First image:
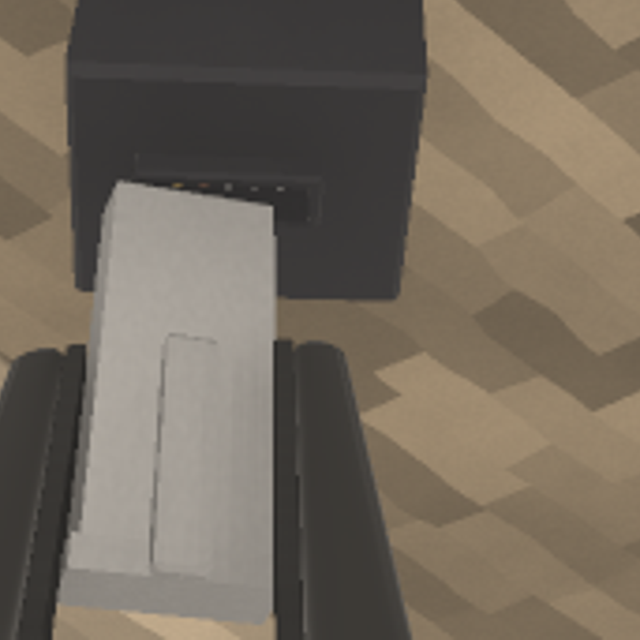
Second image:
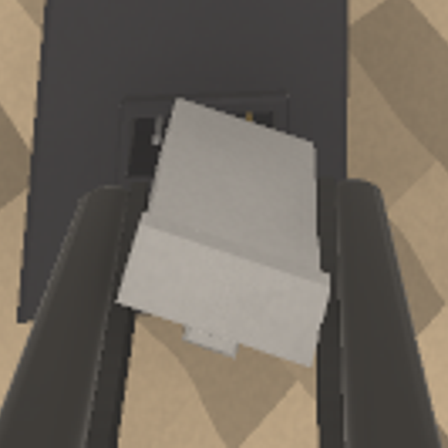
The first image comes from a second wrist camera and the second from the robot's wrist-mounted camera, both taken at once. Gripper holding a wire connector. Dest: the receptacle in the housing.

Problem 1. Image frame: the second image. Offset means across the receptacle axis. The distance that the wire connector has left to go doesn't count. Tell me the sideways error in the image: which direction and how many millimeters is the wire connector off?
Right, 3.6 mm
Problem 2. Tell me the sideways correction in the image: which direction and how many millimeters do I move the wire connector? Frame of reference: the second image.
Left, 3.6 mm
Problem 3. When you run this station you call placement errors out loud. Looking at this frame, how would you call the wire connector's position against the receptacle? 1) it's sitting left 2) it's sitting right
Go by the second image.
2
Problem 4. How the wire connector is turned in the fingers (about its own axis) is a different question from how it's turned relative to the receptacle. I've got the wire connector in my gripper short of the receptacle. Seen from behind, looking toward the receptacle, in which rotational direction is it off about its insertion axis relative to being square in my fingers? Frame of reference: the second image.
Clockwise
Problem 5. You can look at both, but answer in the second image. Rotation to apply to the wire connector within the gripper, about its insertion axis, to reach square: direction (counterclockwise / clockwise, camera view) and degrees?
counterclockwise, 16°
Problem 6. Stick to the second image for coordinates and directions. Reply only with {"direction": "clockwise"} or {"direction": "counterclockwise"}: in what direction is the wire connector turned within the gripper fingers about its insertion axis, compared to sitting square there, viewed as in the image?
{"direction": "clockwise"}
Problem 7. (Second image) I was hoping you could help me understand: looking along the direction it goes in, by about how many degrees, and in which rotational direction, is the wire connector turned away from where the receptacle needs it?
16° clockwise
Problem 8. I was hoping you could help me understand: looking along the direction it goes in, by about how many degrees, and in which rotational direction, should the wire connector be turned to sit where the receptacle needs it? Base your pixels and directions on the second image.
16° counterclockwise
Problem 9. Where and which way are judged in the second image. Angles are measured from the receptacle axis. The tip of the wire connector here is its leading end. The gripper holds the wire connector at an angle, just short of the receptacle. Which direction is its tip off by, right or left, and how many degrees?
Right, 3 degrees
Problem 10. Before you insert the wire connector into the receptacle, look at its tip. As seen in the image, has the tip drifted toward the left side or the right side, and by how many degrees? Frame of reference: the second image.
The right side, 3 degrees
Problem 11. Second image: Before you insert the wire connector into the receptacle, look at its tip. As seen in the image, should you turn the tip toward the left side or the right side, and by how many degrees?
The left side, 3 degrees
